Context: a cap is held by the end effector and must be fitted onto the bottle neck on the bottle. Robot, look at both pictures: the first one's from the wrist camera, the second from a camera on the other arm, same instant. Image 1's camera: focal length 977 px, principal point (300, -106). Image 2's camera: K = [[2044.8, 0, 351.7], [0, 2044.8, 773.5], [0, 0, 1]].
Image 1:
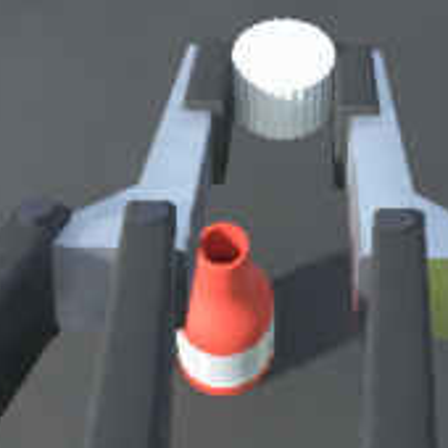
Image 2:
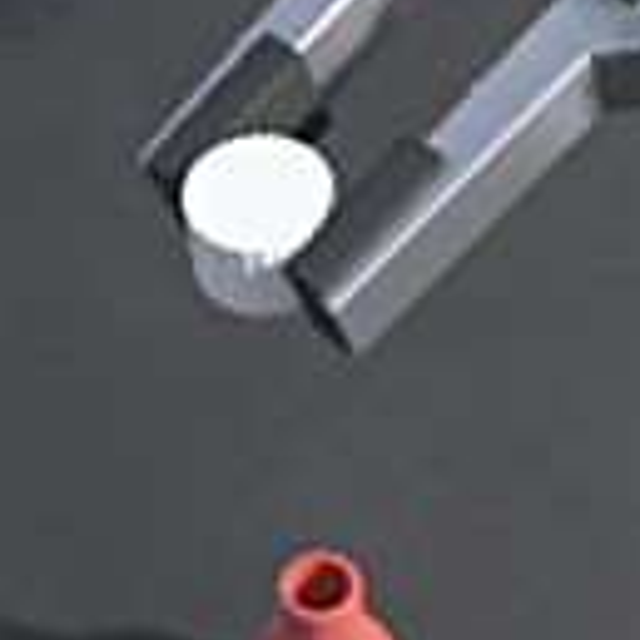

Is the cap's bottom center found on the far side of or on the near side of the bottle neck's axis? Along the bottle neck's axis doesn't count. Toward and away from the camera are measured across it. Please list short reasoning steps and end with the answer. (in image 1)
Image 1: bottom at (283, 101), bottle neck at (222, 245)
Image 2: bottom at (265, 259), bottle neck at (319, 585)
Let g be the gap along the axis, d the offset away from image 1's camera, and s the offset to the right in image 1
s ≈ 12.5 mm
In image 1 it looks 24.3 mm out along the axis: 0.55 g + 0.83 d - 0.04 s = 24.3
In image 2 it looks 41.5 mm out along the axis: 0.58 g - 0.58 d + 0.58 s = 41.5
Solving: g = 53.5 mm, d = -5.6 mm
Answer: Near side

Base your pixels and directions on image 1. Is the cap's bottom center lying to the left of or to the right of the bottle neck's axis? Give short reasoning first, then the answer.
Bottom at (283, 101), bottle neck at (222, 245)
Gap along the axis ≈ 53.7 mm
Pushed straight on, it lands at (279, 267)
Its miss has a component of 57.0 px right
Scale that way ≈ 4.55 px/mm
Offset = 57.0 / 4.55 = 12.5 mm
Answer: Right

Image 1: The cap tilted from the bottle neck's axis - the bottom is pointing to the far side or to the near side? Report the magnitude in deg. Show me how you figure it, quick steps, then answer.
Bottom at (283, 101)
10 mm back along its center line: (283, 62)
If it were straight, that would be at (284, 64)
The difference has a component of 2.0 px to the far side
At about 4.11 px/mm, that's 2.0 / 4.11 = 0.5 mm
Its tail end leans asin(0.5 / 10) = 3° that way, so its bottom points to the near side
Answer: Near side, 3°
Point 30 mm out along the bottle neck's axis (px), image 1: (219, 159)
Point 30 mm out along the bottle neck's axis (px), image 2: (313, 456)
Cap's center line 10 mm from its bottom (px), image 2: (259, 204)
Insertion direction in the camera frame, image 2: [0.01, 0.50, 0.87]
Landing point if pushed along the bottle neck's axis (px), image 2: (283, 515)

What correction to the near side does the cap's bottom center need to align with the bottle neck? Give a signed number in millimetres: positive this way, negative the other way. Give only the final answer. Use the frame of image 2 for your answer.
13.0
